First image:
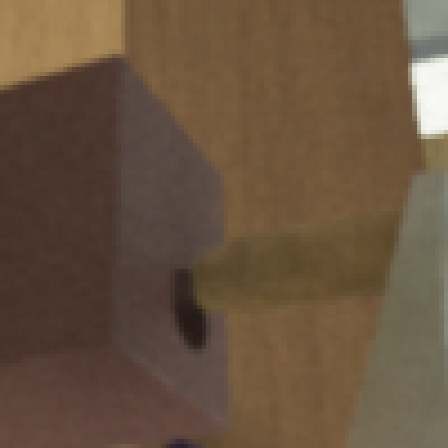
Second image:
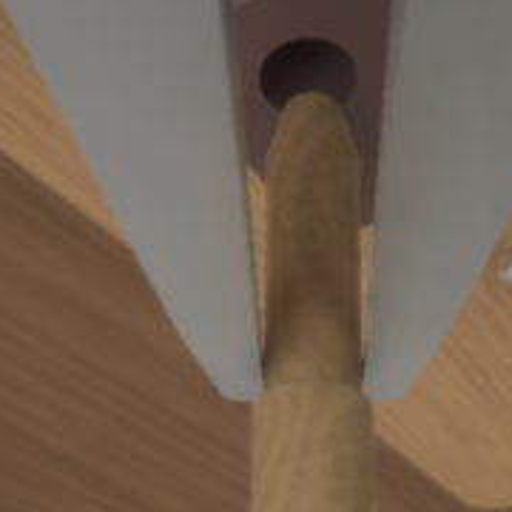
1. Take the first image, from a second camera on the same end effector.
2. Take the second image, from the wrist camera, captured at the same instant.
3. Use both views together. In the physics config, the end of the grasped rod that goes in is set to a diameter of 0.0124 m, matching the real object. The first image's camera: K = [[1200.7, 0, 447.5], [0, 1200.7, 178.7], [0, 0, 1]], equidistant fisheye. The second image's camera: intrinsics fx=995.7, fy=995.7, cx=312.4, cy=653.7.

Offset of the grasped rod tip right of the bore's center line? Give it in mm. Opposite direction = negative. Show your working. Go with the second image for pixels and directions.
Tip at [312, 115], bore at [307, 78]
Gap along the axis ≈ 1.3 mm
Pushed straight in, it lands at [312, 107]
Its miss has a component of 3.3 px right
Scale that way ≈ 7.54 px/mm
Offset = 3.3 / 7.54 = 0.4 mm
Answer: 0.4

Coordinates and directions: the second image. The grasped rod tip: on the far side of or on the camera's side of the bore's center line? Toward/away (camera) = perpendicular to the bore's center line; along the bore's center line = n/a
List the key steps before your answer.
The second image: tip at [312, 115], bore at [307, 78]
The first image: tip at [201, 285], bore at [190, 310]
Let g be the gap along the axis, d the offset away from the second image's camera, and s the offset to the right in the second image
s ≈ 0.4 mm
In the second image it looks 4.3 mm out along the axis: 0.73 g + 0.68 d = 4.3
In the first image it looks -3.4 mm across the axis (down is positive): -0.62 d - 0.78 s = -3.4
Solving: g = 1.3 mm, d = 5.0 mm
Answer: far side

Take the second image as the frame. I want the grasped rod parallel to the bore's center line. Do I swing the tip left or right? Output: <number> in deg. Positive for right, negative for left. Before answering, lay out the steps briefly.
Tip at [312, 115]
50 mm back along its center line: [312, 460]
If it were straight, that would be at [327, 460]
The difference has a component of 14.4 px left
At about 8.09 px/mm, that's 14.4 / 8.09 = 1.8 mm
Its tail end leans asin(1.8 / 50) = 2° that way, so its tip points right
Answer: -2
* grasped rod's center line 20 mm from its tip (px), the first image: [326, 262]
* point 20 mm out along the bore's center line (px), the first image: [314, 283]
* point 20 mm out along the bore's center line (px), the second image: [313, 213]
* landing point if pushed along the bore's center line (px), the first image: [193, 286]
